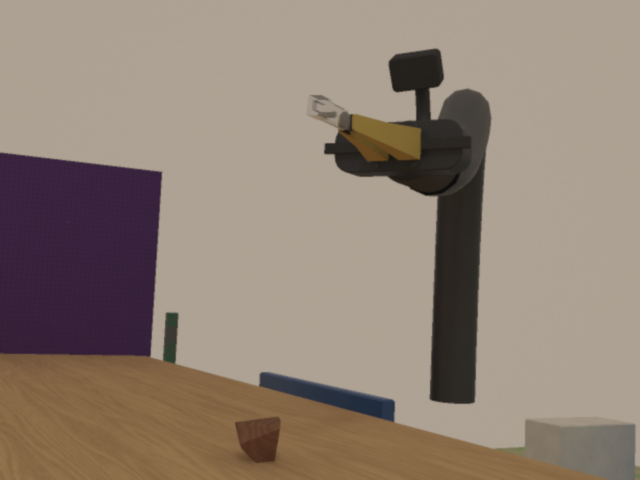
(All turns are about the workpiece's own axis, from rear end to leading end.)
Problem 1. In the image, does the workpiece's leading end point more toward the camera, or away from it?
Toward
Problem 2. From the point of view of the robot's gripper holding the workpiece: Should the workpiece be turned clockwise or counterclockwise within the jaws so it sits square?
Clockwise
